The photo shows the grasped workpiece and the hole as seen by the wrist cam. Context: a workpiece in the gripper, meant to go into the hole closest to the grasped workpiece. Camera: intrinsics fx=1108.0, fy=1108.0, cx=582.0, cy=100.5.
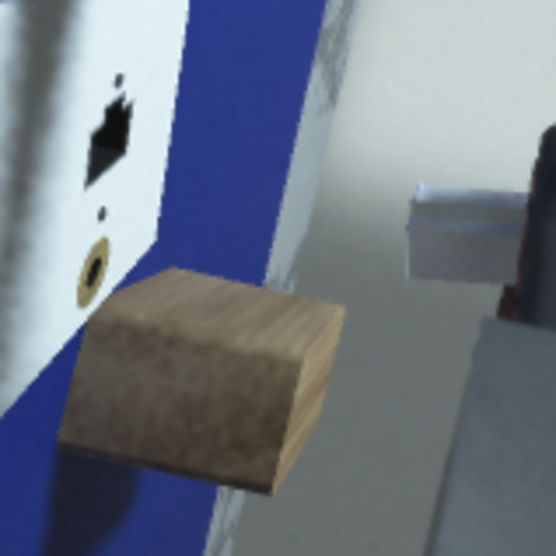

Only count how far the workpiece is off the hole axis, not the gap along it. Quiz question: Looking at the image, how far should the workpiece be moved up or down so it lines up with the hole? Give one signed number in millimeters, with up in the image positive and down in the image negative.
+2 mm
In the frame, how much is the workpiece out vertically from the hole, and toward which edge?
2 mm, toward the bottom edge
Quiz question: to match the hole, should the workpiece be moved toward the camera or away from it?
Away from it
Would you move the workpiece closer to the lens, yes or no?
No
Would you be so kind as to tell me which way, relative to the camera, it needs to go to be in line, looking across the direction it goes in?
Away from the camera
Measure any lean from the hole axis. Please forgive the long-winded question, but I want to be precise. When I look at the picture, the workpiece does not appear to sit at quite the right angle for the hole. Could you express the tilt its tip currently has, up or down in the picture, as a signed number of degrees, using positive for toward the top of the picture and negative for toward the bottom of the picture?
-8.7°
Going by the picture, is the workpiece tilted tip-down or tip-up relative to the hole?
tip-down
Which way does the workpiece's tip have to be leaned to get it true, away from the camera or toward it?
Toward
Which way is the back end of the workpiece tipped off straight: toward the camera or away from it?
The back end is tipped toward the camera.
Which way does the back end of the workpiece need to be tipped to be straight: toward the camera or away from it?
The back end needs to be tipped away from the camera.
